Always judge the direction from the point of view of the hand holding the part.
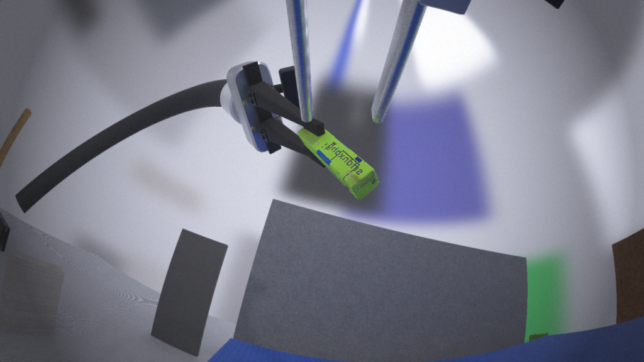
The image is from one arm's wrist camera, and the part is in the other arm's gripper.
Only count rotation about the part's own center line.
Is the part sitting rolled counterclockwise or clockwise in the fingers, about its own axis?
Clockwise
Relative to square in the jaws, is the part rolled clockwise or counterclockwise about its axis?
Clockwise
